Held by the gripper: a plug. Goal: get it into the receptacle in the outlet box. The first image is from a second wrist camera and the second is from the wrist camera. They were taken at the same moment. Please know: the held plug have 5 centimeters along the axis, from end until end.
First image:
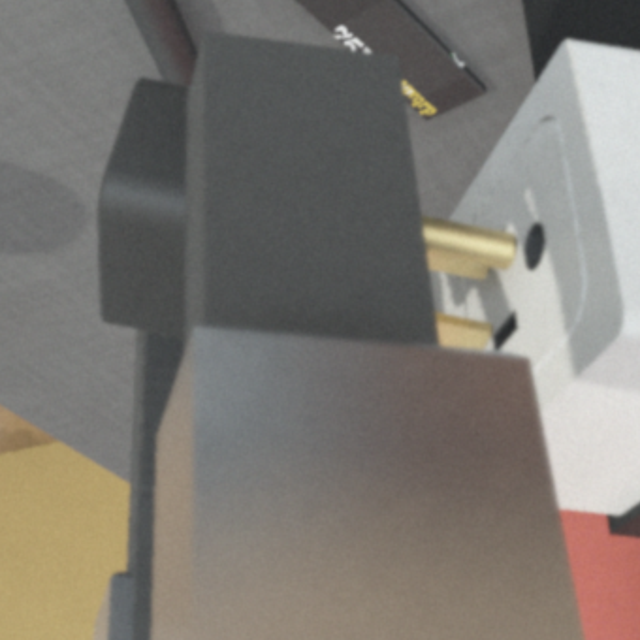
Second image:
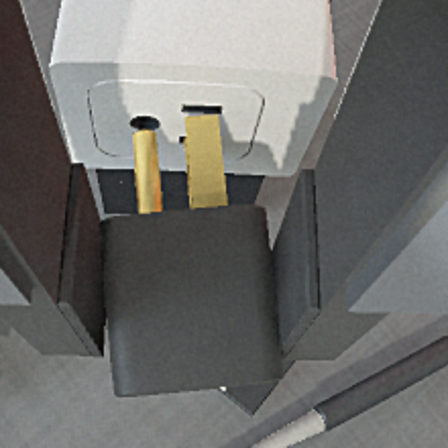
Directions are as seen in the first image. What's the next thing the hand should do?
Tilt the plug's back end 4 degrees toward the bottom of the picture and 11 degrees to the near side, pivoting on its tip. Roll it 2 degrees clockwise, as seen from its back end. Move the plug 1.3 mm toward the top of the picture and 0.9 mm to the far side. Then guide it straight in.
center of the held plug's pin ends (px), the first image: [500, 279]
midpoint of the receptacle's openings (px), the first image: [515, 270]
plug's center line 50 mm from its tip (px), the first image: [120, 203]
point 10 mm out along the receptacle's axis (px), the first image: [441, 260]
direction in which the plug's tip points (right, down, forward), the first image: [0.98, 0.20, -0.07]
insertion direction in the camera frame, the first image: [0.98, 0.14, 0.13]
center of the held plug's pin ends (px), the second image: [174, 130]
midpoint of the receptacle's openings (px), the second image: [174, 124]
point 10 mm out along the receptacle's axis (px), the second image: [172, 168]
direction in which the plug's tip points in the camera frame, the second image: [-0.10, -0.99, 0.04]
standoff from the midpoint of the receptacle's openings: 2.2 mm
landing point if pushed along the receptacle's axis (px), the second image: [174, 120]
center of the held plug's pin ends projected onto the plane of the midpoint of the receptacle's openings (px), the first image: [516, 281]
